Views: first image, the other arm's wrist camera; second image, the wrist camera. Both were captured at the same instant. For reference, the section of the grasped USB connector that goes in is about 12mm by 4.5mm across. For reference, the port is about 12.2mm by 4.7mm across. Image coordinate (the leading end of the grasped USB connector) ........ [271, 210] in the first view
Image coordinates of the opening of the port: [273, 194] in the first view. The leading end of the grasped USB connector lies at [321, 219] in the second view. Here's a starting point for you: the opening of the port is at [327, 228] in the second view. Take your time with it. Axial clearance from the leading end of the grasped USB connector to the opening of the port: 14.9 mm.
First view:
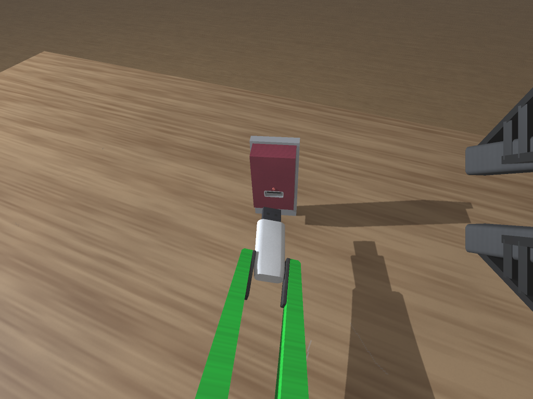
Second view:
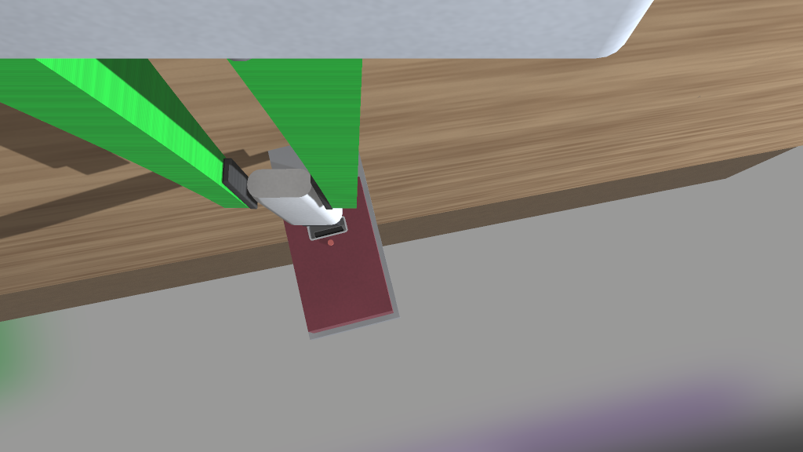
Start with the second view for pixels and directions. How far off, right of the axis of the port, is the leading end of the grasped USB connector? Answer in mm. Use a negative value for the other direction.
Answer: 0.0

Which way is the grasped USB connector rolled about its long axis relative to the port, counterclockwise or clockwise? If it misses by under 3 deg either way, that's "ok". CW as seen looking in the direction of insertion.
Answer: Clockwise

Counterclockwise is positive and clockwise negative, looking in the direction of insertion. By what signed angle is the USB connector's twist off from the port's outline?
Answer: -15°

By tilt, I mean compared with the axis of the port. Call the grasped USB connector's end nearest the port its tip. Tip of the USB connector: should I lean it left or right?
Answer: Left.

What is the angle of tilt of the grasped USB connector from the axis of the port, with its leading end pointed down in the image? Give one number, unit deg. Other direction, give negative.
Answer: -1

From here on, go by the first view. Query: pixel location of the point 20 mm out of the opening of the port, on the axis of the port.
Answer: [270, 215]

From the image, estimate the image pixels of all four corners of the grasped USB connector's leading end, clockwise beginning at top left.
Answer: [263, 206], [281, 209], [279, 213], [261, 210]

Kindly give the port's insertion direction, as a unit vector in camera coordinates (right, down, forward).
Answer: [0.12, -0.72, 0.69]

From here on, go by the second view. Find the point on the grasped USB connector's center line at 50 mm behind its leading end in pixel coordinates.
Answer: [281, 184]

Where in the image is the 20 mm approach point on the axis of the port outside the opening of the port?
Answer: [319, 216]

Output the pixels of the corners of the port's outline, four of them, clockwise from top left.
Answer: [308, 225], [343, 217], [346, 230], [311, 239]

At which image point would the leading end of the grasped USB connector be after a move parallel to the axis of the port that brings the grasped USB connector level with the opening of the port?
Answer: [327, 228]

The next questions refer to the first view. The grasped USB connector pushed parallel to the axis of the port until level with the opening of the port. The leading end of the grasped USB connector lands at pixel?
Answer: [273, 194]
